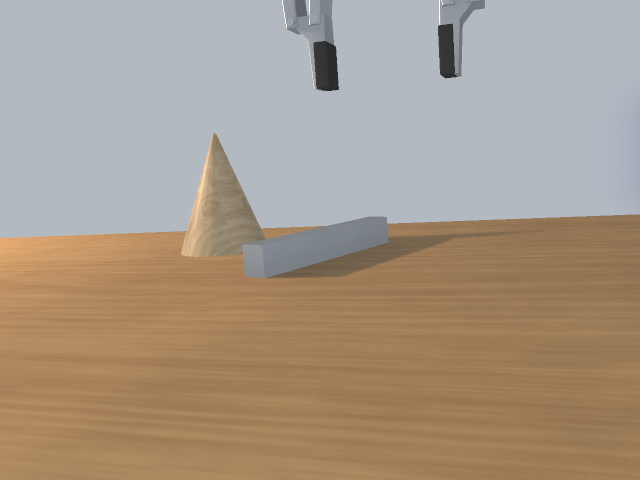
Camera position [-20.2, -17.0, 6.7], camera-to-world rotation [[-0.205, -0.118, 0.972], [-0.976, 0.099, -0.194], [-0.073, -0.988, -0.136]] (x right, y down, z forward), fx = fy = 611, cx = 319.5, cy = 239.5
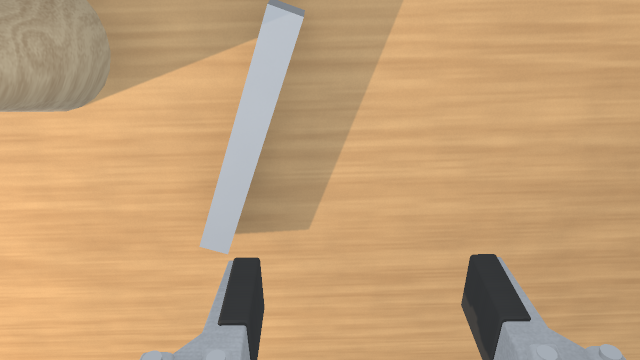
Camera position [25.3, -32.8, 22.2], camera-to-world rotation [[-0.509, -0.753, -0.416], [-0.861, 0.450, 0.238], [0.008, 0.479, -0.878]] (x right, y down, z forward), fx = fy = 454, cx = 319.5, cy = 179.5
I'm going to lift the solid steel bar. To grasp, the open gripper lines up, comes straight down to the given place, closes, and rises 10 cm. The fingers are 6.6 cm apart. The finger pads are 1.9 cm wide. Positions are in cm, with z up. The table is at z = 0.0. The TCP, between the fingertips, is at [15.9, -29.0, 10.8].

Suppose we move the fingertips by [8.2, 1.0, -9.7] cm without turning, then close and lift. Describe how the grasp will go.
It's held firmly, and lifts cleanly.

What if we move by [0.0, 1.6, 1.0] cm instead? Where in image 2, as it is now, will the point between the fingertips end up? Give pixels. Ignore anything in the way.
[321, 324]

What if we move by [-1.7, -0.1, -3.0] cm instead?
[378, 259]
